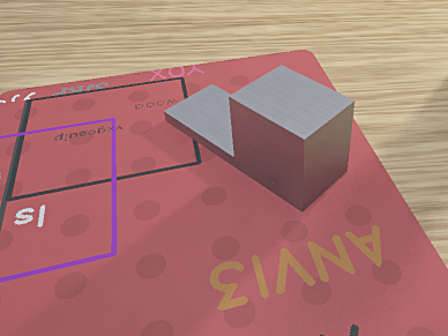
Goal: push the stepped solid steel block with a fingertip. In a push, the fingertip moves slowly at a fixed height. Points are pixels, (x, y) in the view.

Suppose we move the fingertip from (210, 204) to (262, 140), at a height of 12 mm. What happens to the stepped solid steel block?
It slides, and turns clockwise by about 40° (seen from above).
